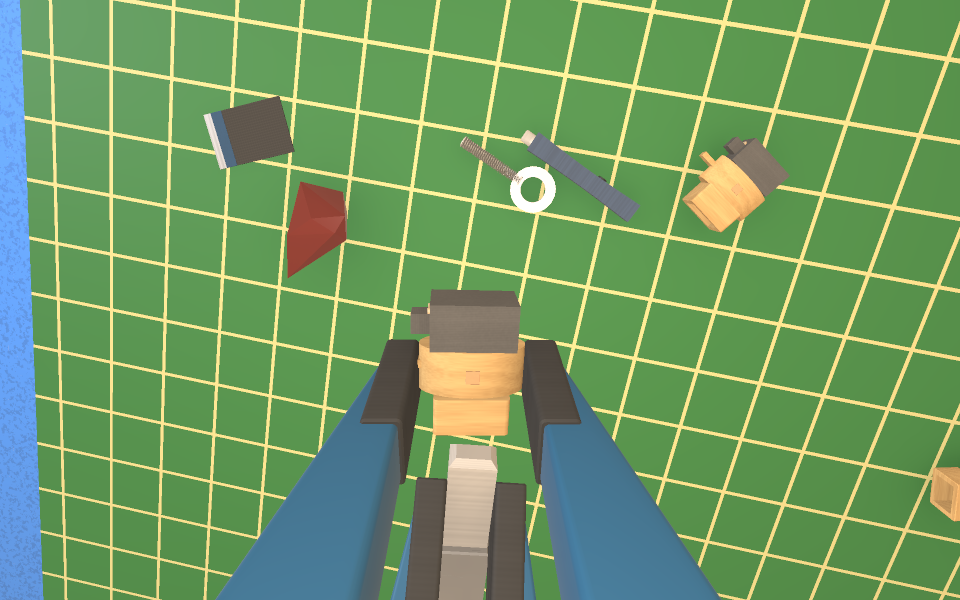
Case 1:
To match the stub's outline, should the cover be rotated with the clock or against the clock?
with
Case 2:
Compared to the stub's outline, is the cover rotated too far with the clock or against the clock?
against
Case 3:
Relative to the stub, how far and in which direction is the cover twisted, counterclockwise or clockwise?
It's twisted 2° counterclockwise.
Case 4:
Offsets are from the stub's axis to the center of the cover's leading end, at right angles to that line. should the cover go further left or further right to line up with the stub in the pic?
further right
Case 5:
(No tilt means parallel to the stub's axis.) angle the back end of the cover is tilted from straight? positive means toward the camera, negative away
-6°
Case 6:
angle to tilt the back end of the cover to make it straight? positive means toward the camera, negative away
+6°
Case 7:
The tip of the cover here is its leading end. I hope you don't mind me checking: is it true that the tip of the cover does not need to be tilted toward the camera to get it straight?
Yes
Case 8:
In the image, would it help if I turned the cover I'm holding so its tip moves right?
No
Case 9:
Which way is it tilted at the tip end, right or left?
right
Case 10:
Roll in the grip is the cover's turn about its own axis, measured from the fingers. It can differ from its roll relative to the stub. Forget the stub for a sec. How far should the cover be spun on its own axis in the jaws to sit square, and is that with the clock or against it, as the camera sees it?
3 degrees with the clock
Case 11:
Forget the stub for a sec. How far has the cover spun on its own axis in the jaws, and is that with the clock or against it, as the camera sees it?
3 degrees against the clock
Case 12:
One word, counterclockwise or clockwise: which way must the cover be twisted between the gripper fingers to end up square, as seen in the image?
clockwise
